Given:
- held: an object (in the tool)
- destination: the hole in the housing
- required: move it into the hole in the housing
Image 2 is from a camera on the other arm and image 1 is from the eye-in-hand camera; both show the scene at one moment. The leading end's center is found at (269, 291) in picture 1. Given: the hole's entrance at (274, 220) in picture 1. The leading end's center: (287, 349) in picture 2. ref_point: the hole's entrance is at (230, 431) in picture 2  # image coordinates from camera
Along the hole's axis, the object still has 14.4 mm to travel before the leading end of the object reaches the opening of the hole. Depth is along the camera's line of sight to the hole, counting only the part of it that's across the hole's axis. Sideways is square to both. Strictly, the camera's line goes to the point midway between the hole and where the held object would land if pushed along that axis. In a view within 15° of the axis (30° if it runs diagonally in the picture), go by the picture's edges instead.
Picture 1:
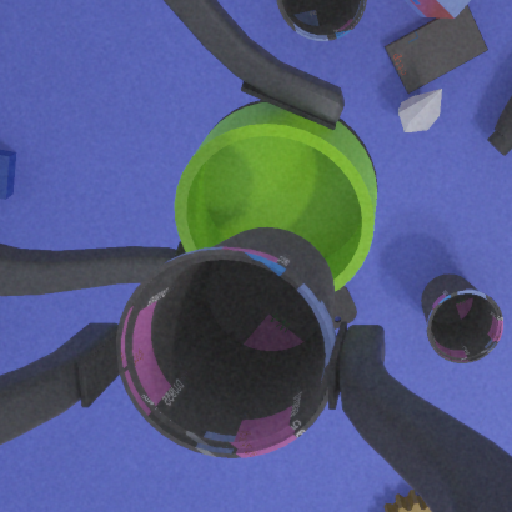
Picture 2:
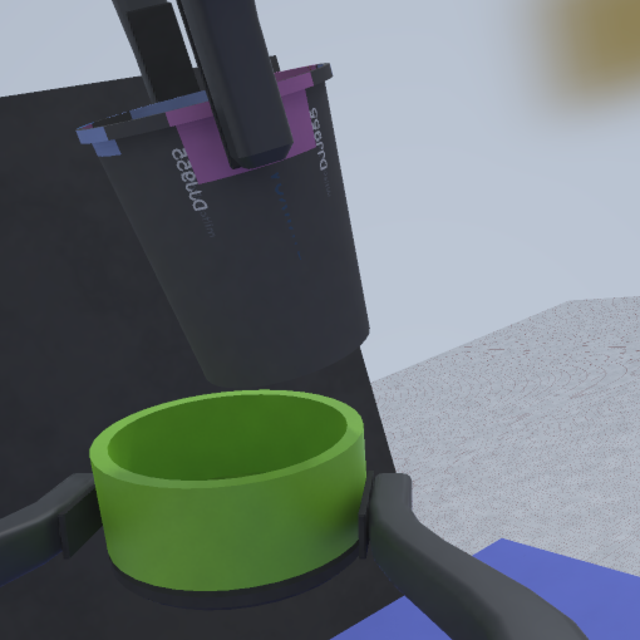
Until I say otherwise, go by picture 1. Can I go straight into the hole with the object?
No. Swing the object's tail end 5° to the right and 12° away from the viewer, pivoting on its leading end. Shift the object 4.4 mm to the left and 11.7 mm toward the viewer. Then guide it straight in.
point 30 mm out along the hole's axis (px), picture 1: (254, 275)
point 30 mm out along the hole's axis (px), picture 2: (211, 273)
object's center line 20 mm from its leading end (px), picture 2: (254, 246)
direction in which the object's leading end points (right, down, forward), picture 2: [0.22, 0.86, 0.46]
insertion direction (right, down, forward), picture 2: [0.03, 0.93, 0.37]
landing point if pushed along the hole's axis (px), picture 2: (294, 420)
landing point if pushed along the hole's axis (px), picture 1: (277, 264)

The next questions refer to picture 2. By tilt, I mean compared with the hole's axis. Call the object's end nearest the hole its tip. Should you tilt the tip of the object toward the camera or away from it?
toward

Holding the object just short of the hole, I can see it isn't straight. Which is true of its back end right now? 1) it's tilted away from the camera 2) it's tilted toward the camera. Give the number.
2

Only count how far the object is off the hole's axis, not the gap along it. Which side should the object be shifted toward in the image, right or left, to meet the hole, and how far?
Left, 12.2 mm

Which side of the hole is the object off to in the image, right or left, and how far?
Right, 12.2 mm
